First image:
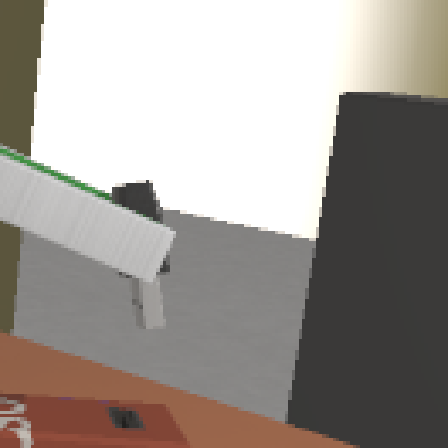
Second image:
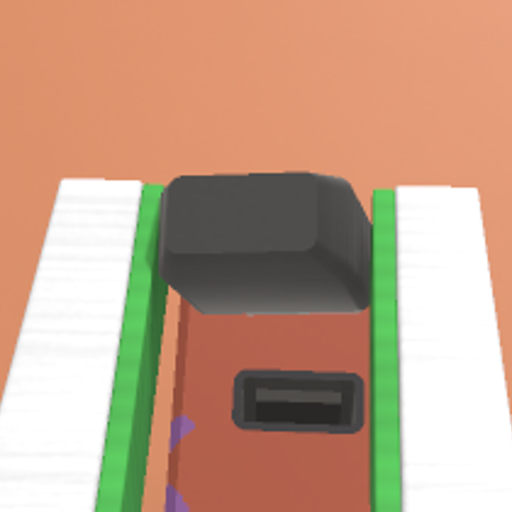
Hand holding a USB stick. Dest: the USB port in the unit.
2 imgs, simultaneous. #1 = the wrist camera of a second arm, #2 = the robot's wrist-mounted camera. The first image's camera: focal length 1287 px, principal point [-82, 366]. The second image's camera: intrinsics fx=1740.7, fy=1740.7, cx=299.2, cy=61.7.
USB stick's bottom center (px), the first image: [150, 327]
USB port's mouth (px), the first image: [125, 418]
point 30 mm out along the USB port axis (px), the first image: [141, 291]
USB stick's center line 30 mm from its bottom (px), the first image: [132, 194]
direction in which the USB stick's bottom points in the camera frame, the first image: [0.15, 0.98, 0.10]
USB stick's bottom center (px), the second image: [304, 292]
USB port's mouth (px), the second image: [298, 401]
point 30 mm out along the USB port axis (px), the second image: [305, 285]
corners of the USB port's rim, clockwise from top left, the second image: [242, 376], [356, 381], [355, 426], [240, 421]
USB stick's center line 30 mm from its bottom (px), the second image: [247, 220]
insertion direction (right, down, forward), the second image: [-0.02, 0.54, 0.84]
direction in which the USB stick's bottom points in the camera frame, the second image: [0.17, 0.33, 0.93]
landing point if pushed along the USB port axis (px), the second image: [299, 375]
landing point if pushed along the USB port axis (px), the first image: [138, 419]
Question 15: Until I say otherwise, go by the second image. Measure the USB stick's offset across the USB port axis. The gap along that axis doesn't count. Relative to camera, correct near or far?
Near
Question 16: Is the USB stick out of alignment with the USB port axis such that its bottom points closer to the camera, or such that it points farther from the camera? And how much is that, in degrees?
farther, 13°
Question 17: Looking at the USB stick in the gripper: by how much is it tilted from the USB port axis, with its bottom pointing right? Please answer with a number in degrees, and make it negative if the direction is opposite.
10
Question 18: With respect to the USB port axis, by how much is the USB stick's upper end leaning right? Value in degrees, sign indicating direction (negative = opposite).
-10
